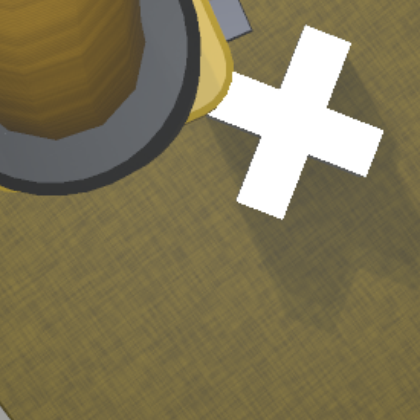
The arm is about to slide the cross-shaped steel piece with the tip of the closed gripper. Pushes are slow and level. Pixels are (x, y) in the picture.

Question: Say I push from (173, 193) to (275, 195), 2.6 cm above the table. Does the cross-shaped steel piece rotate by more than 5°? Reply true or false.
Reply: true
